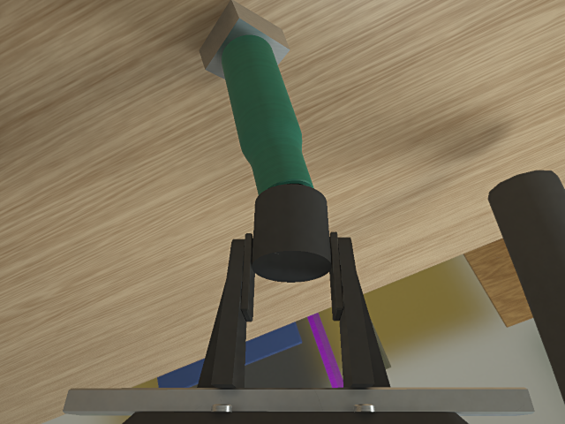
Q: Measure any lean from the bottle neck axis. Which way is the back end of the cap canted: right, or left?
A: It's canted left.

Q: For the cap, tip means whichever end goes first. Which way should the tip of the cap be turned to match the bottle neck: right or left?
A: Left

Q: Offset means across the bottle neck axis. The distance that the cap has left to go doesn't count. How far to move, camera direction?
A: 2.7 mm away from the camera.

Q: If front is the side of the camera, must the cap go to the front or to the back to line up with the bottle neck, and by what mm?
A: To the back, 2.7 mm.

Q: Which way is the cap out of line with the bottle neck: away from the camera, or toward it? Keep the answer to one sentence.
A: It is out of line toward the camera.
